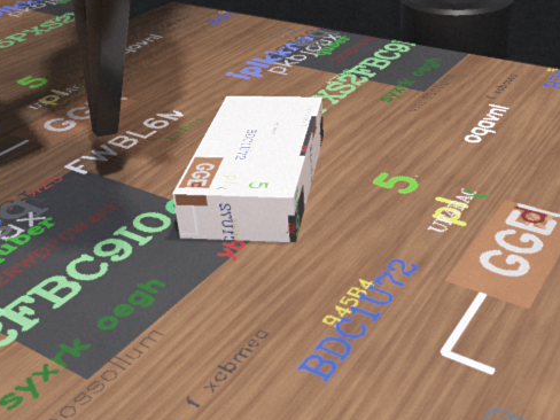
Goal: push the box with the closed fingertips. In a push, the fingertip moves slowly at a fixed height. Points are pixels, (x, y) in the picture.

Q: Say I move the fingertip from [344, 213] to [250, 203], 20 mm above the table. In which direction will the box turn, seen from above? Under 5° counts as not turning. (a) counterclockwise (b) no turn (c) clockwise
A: c
